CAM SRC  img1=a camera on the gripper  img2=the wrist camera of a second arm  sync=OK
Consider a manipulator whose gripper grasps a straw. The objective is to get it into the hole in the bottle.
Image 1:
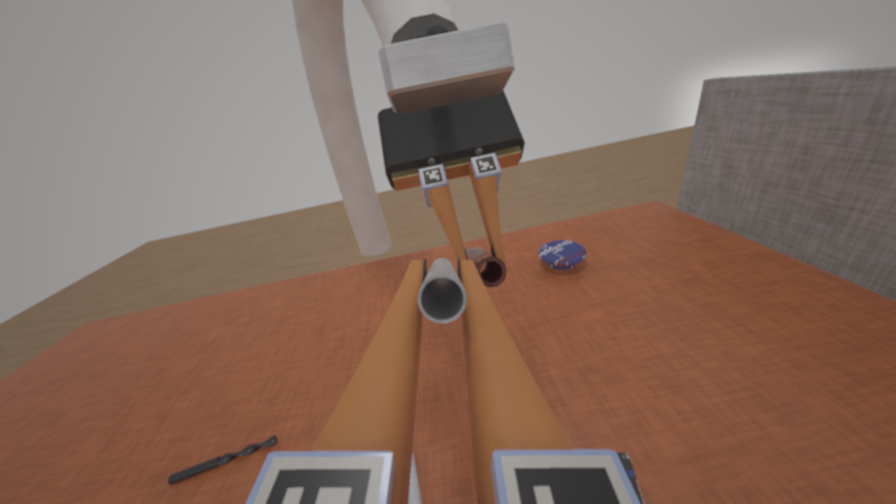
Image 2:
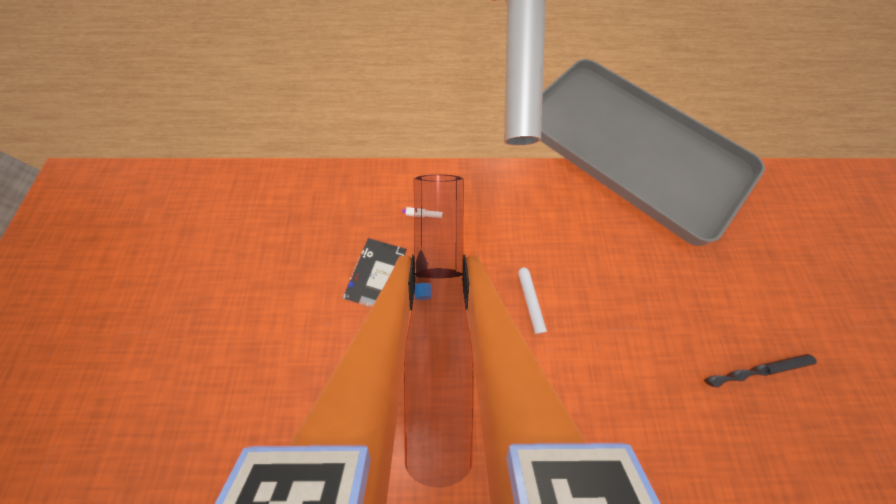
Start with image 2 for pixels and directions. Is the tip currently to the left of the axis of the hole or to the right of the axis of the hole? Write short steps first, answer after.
Tip at (522, 141), hole at (438, 178)
Gap along the axis ≈ 9.7 mm
Pushed straight in, it lands at (521, 174)
Its miss has a component of 82.2 px to the right
Scale that way ≈ 3.27 px/mm
Offset = 82.2 / 3.27 = 25.1 mm
=> Right
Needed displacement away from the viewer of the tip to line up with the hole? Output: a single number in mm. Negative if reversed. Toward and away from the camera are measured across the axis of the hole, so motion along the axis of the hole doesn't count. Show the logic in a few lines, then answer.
Tip at (522, 141), hole at (438, 178)
Gap along the axis ≈ 9.7 mm
Pushed straight in, it lands at (521, 174)
Its miss has a component of 2.2 px toward the viewer
Scale that way ≈ 0.5 px/mm
Offset = 2.2 / 0.5 = 4.4 mm
=> +4.4
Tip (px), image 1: (442, 268)
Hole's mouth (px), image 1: (491, 271)
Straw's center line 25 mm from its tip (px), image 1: (442, 273)
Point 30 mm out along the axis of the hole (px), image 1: (503, 278)
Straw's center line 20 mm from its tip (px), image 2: (524, 68)
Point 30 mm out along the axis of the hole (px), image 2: (438, 79)
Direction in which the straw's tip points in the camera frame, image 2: [0.00, 0.99, 0.10]
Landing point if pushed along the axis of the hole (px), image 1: (442, 267)
